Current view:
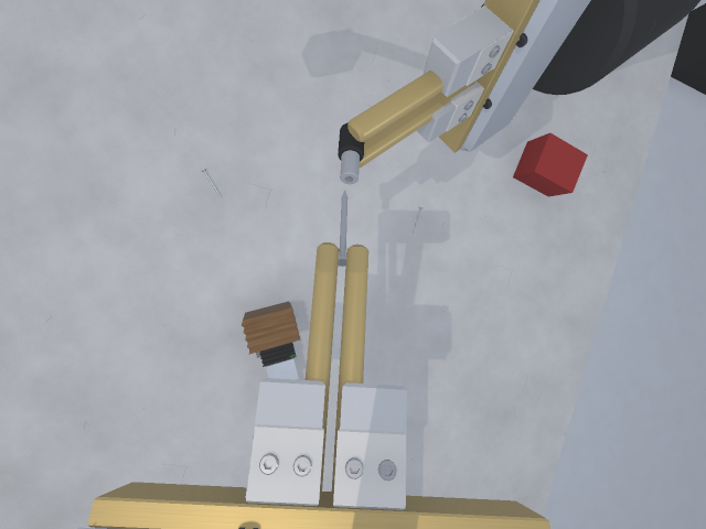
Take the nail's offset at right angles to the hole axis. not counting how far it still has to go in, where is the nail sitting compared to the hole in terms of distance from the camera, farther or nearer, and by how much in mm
nearer, 6 mm

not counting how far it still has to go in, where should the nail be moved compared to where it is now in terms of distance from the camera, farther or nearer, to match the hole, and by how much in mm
farther, 6 mm

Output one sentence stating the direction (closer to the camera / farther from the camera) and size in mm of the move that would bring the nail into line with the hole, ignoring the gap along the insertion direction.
Move it 6 mm farther from the camera.

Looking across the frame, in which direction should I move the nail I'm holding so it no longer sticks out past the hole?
To the right.

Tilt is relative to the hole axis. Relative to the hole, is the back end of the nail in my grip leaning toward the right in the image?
Yes

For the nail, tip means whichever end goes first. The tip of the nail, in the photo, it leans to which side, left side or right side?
left

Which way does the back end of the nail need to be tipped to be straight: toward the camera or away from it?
The back end needs to be tipped away from the camera.
